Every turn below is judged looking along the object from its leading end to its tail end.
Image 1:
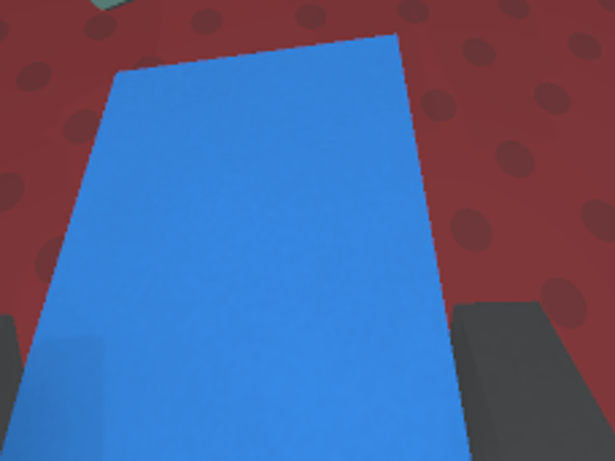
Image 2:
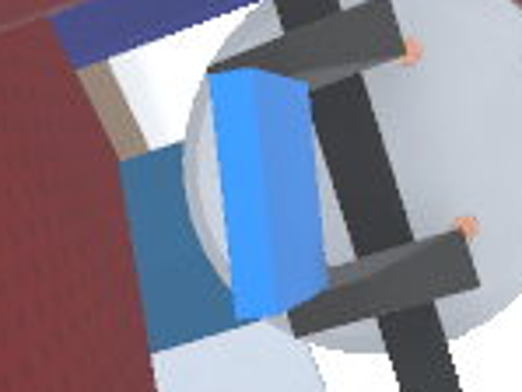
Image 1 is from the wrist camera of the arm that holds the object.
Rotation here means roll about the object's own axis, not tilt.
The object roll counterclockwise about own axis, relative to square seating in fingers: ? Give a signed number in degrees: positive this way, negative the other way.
-12
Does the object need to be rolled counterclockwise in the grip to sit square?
Yes
